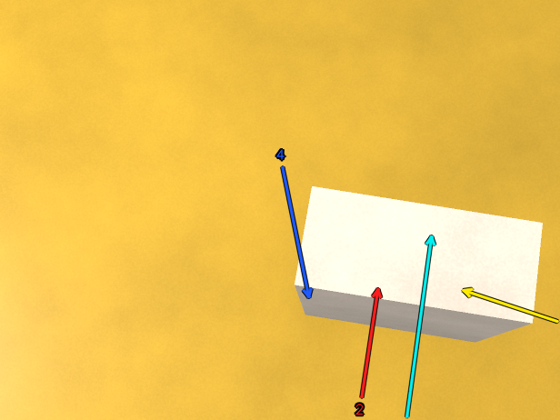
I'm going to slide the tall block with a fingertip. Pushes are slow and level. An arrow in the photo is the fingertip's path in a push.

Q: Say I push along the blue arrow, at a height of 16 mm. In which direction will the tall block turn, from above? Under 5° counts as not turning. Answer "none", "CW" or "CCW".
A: CCW
